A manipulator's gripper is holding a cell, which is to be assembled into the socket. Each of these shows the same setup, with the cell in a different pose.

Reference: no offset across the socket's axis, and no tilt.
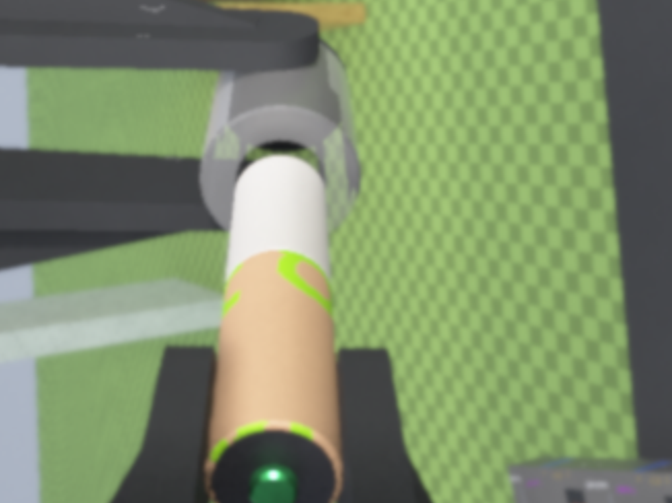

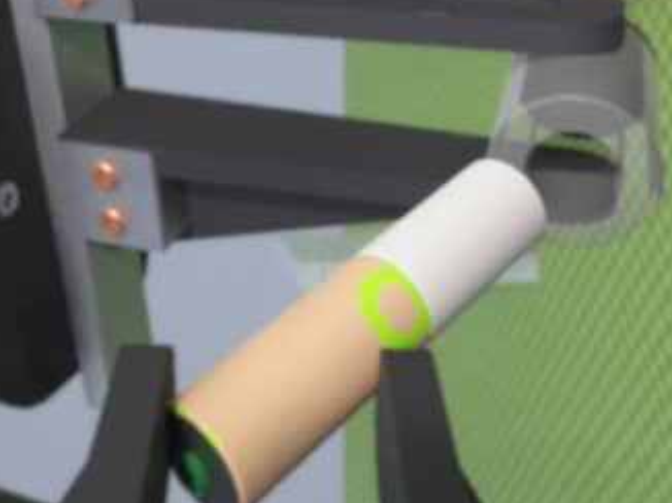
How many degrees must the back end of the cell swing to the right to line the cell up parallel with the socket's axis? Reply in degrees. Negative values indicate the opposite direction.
+26
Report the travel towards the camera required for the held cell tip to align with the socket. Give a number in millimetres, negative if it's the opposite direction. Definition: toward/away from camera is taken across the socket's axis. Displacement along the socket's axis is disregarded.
+1
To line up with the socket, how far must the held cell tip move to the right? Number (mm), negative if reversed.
+7
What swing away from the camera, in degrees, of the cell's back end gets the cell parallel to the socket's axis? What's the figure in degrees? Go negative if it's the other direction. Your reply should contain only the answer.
-7
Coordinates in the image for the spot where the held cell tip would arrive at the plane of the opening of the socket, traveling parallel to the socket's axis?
[512, 167]

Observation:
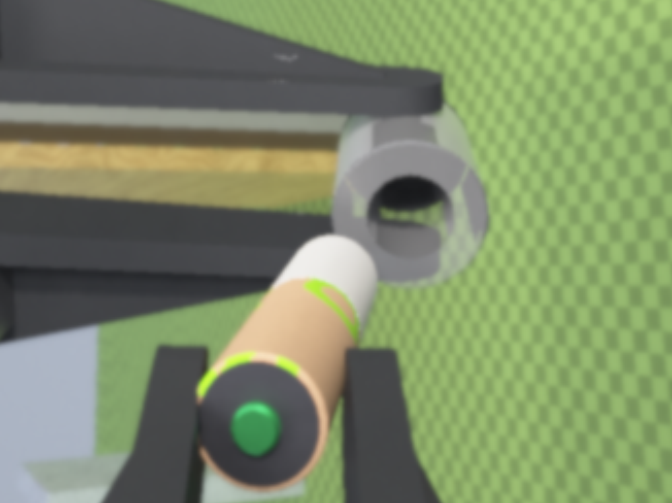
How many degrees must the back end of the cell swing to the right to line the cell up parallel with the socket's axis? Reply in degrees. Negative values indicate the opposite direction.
+5
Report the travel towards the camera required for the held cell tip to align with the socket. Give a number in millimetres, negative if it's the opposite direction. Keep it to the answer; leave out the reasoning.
+5
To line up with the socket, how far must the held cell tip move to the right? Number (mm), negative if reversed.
+9
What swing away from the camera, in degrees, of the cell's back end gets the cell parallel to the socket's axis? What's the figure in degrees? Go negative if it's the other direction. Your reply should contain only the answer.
+11
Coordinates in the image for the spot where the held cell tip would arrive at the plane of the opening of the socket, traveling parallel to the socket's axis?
[335, 256]

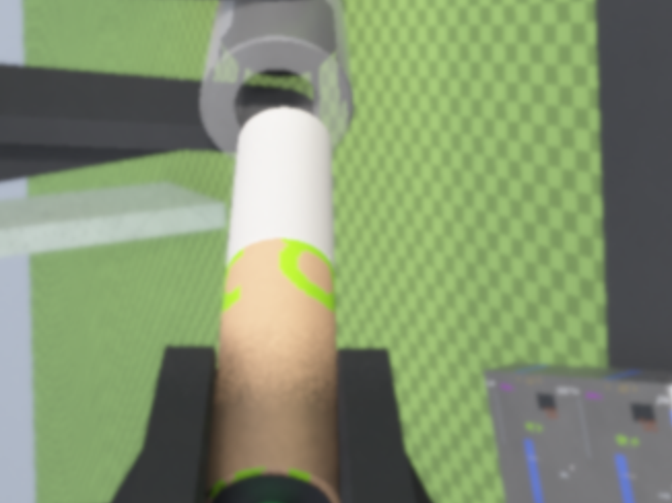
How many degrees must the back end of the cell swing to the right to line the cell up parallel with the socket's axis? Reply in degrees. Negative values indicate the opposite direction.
0
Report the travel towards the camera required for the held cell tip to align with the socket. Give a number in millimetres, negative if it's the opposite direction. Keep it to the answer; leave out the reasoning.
-2
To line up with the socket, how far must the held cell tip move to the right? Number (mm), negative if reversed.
-1
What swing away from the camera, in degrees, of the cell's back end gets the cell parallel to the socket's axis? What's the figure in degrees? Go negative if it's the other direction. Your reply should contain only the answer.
-9
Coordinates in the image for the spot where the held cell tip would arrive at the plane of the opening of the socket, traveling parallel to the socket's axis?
[286, 91]

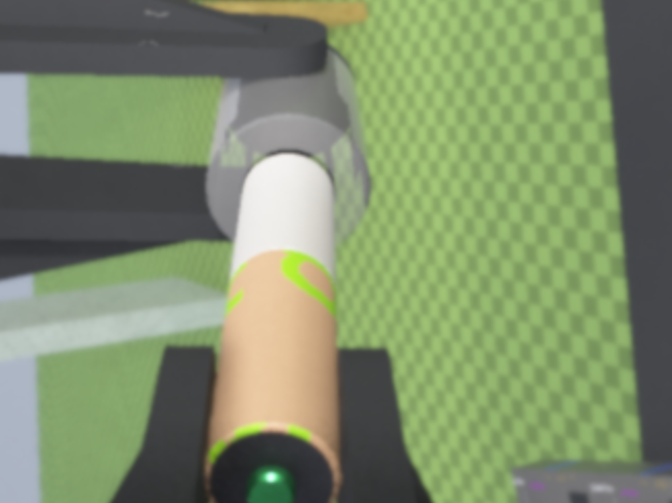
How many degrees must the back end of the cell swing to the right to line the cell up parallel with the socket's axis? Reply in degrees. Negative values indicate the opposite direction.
+1
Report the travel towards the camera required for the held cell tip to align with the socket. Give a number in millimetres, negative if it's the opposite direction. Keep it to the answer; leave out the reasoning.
0
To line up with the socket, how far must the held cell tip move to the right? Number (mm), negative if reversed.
0
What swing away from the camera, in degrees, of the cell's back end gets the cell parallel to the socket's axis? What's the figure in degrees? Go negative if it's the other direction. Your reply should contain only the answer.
0
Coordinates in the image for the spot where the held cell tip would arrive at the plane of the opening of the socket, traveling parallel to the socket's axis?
[288, 190]

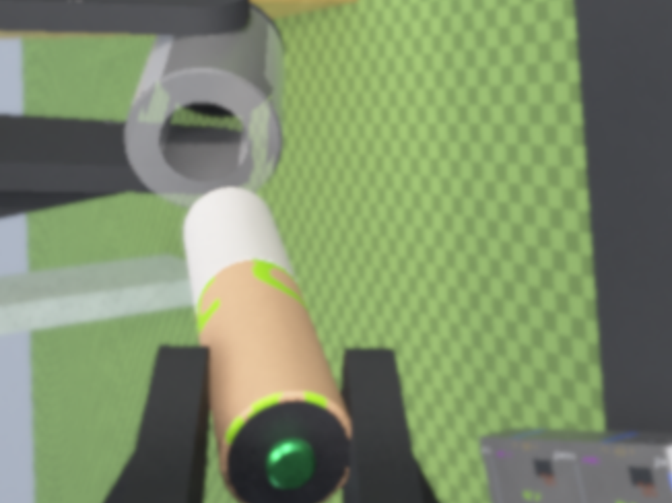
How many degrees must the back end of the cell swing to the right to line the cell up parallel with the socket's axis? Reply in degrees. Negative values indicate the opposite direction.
-8
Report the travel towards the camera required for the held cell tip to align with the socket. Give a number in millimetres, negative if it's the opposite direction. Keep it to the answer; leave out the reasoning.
+7
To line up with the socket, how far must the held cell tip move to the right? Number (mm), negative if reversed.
-4
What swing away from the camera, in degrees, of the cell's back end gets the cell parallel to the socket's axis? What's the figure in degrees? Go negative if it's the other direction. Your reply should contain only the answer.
+10
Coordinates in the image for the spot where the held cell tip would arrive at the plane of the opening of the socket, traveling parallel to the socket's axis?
[232, 193]

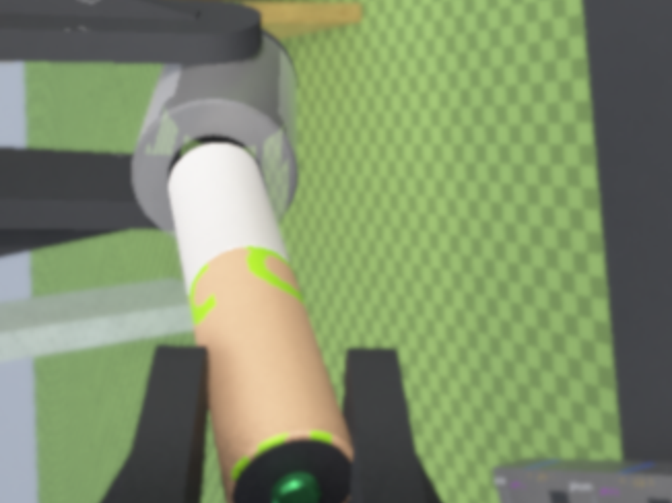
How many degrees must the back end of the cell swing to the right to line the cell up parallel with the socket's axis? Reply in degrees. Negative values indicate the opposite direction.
-12
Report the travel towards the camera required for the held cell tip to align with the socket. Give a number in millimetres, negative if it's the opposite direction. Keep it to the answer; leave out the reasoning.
0
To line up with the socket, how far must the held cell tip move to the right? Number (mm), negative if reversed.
0
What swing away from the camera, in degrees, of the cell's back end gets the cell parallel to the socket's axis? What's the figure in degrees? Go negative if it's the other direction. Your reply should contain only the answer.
-2
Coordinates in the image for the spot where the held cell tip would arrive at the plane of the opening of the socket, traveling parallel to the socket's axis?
[215, 177]

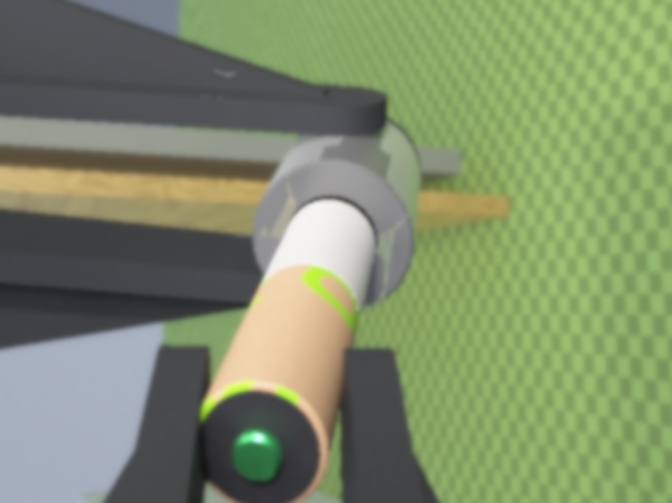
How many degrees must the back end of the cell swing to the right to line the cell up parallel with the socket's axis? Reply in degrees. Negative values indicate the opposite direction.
0
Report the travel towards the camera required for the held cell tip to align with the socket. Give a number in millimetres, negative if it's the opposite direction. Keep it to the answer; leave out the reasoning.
0
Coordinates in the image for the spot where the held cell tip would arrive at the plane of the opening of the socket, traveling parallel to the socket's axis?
[331, 239]
